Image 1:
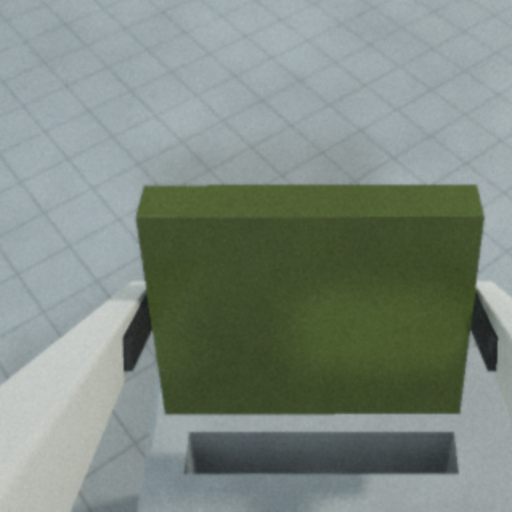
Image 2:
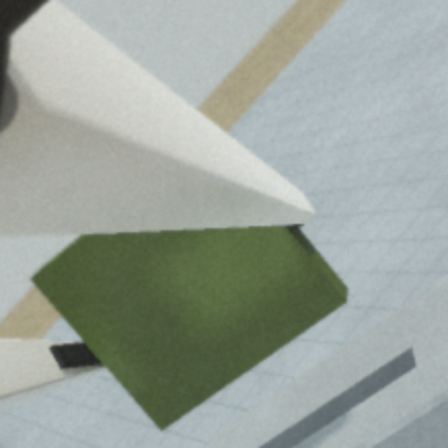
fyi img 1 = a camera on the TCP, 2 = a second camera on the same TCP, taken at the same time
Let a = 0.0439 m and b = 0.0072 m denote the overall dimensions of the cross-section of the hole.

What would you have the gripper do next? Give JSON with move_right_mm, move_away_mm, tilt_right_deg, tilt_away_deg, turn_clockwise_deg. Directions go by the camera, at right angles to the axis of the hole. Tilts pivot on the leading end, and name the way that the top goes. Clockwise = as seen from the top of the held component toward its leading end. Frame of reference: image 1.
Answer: {"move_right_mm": 1.3, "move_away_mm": -0.2, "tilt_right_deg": 0, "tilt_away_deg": -10, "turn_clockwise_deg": 0}
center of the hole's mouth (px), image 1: [321, 452]
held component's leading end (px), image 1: [312, 397]
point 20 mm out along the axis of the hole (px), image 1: [321, 387]
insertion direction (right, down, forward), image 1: [0.00, 0.73, 0.69]
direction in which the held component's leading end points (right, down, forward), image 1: [0.00, 0.83, 0.55]
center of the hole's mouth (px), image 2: [317, 420]
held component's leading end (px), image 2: [253, 362]
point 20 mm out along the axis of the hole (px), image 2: [248, 347]
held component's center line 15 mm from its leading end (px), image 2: [201, 300]
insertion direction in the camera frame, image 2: [0.66, 0.69, 0.30]
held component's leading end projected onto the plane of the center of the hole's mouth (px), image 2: [311, 423]
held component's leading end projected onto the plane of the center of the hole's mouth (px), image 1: [313, 451]

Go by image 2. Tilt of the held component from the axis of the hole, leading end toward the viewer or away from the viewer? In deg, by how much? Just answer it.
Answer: 9 deg toward

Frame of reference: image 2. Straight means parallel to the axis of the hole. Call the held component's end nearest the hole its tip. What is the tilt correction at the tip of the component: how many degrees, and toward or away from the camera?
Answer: 9° away from the camera
